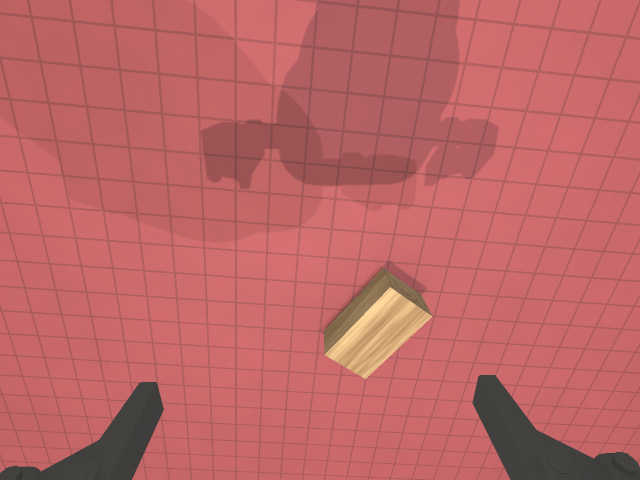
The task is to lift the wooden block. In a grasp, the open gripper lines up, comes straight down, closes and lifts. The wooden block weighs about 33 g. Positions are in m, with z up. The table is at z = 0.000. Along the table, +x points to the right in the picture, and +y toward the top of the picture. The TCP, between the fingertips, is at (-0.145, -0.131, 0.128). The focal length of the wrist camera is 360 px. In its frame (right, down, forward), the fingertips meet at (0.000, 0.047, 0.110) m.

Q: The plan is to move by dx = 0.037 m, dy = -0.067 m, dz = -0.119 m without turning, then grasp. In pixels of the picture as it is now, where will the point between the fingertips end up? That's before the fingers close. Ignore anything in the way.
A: (371, 325)

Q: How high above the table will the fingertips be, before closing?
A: 0.009 m

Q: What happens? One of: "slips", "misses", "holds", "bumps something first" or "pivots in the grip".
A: holds

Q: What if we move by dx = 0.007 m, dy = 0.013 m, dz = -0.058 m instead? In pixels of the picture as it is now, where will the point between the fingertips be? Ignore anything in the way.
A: (332, 265)

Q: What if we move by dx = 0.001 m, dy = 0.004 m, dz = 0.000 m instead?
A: (323, 382)

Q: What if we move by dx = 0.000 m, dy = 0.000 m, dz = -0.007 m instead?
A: (318, 374)

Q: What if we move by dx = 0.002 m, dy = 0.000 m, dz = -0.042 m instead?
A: (321, 311)
